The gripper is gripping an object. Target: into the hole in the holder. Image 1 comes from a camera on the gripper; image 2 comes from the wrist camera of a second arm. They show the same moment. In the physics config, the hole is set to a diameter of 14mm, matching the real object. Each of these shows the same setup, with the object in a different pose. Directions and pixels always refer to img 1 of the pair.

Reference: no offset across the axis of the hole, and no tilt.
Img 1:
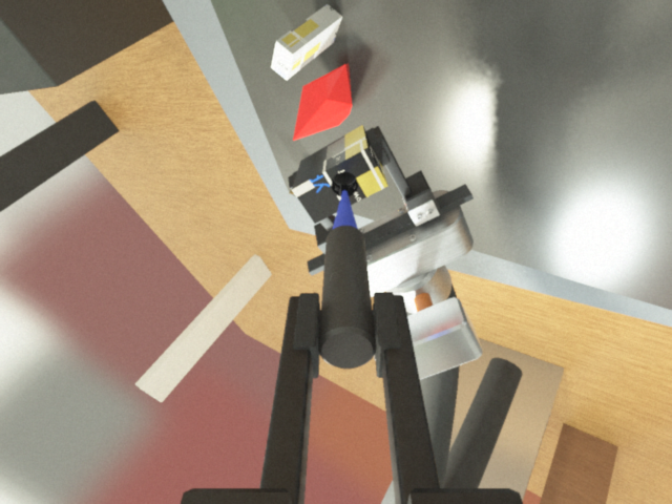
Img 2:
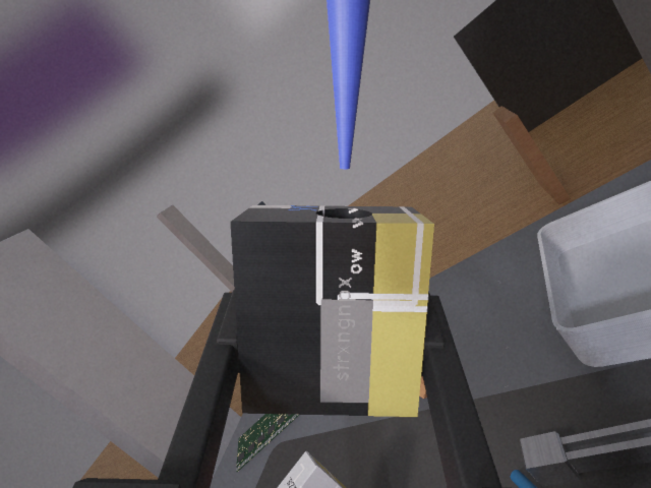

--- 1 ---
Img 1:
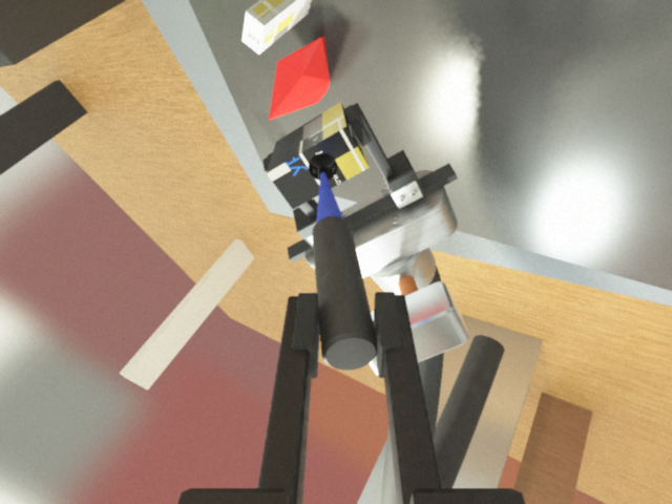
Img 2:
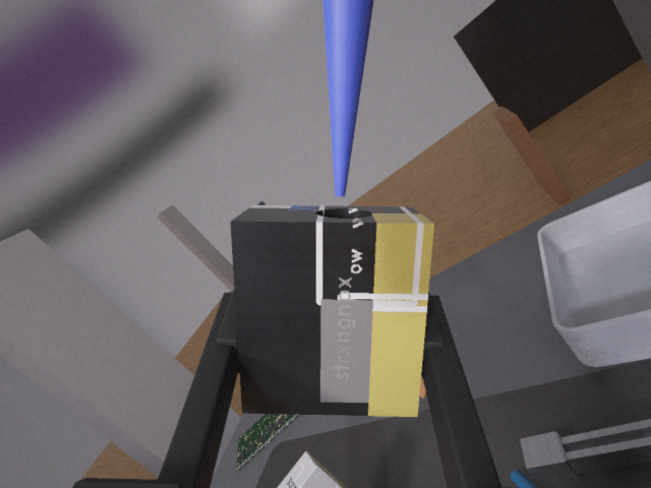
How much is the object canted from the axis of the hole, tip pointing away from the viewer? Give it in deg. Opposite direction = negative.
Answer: -3
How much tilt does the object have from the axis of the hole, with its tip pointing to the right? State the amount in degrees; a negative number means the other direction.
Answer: -3
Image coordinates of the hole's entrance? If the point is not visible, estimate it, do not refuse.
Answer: [322, 167]
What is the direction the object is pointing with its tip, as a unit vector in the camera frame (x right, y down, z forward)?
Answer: [-0.10, -0.60, 0.79]

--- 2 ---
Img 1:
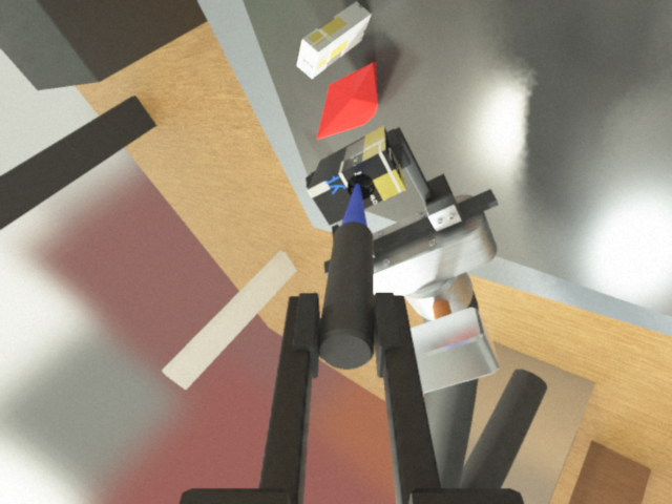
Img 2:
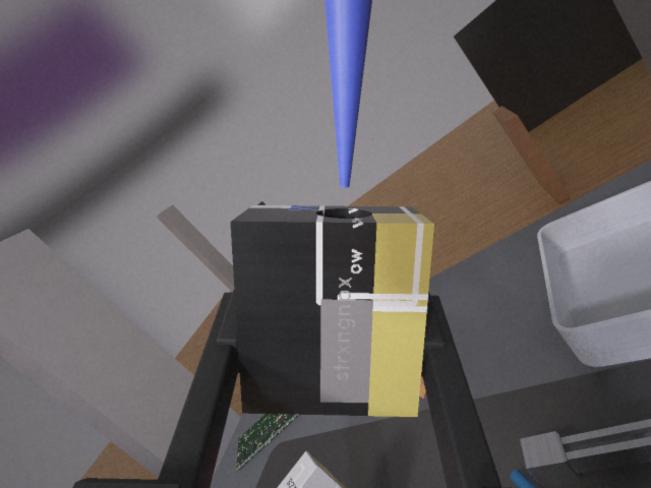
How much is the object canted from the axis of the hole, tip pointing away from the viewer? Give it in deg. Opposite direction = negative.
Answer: -2
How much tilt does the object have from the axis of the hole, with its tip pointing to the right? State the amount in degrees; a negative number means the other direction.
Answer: -1
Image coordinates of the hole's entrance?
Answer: [360, 187]
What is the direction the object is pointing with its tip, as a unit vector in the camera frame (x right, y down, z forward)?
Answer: [0.08, -0.55, 0.83]

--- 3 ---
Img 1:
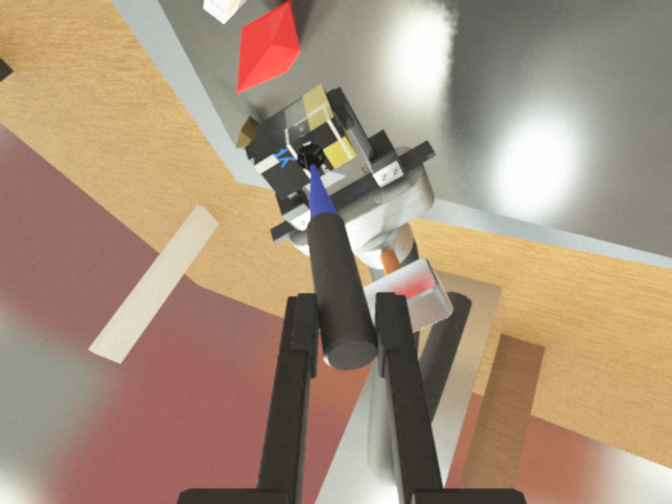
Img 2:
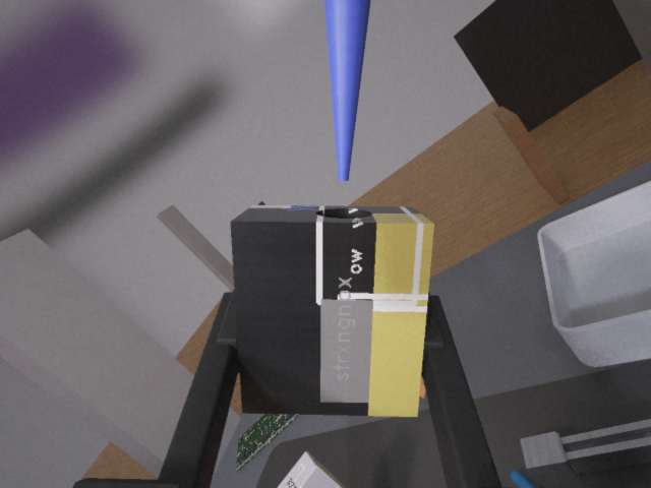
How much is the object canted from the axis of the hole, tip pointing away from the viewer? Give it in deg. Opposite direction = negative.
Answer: 0
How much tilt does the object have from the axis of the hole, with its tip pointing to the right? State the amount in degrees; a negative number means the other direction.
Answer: 0
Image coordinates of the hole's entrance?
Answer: [311, 157]
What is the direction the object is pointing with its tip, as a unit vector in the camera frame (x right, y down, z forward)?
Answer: [-0.14, -0.64, 0.76]

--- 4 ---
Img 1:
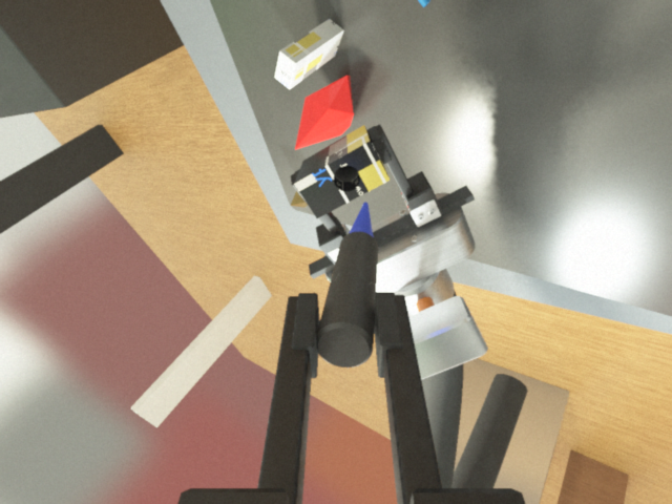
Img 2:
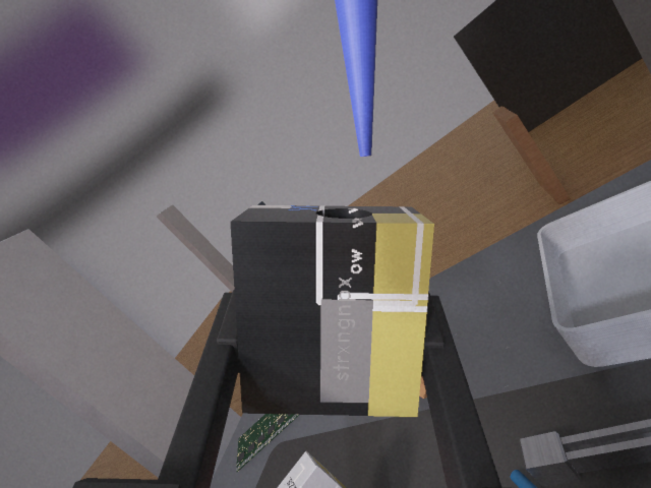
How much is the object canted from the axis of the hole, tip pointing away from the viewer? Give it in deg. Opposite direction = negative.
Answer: +1
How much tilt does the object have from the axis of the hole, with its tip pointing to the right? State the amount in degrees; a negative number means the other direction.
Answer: +6
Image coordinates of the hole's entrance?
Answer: [346, 178]
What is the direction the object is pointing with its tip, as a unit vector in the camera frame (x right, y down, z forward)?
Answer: [0.12, -0.46, 0.88]
